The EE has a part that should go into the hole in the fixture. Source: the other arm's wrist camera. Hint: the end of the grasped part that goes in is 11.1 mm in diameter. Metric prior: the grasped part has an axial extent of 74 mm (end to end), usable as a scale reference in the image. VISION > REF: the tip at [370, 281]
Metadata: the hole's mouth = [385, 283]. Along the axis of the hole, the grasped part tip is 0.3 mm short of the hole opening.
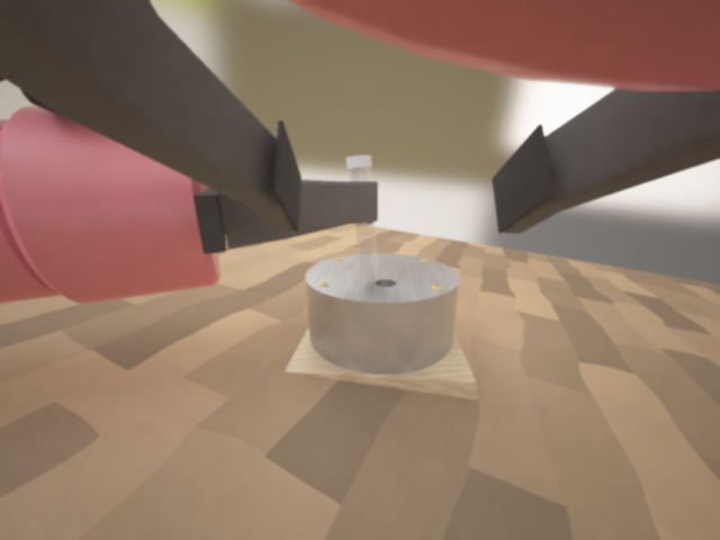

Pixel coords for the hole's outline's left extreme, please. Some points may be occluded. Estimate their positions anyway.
[374, 282]

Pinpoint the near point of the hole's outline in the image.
[385, 286]

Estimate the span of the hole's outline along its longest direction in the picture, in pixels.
22 px

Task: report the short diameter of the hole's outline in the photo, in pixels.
7 px

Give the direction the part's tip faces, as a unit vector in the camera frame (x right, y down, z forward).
[0.10, 0.94, 0.32]

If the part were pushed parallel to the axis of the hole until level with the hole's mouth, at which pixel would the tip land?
[370, 282]

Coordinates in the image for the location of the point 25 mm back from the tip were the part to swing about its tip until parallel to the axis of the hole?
[370, 242]

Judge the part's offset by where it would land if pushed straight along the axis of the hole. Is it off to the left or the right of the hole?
left

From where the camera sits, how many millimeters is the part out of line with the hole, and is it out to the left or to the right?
9.7 mm, to the left

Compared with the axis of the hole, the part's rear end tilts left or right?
Left

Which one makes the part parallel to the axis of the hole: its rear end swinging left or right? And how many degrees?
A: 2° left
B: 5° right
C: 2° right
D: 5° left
B

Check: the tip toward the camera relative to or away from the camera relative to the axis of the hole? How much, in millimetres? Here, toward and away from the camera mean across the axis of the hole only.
Away, 1.3 mm

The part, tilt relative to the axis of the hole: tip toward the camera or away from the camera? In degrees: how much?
Away, 1°

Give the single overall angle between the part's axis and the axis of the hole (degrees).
5°
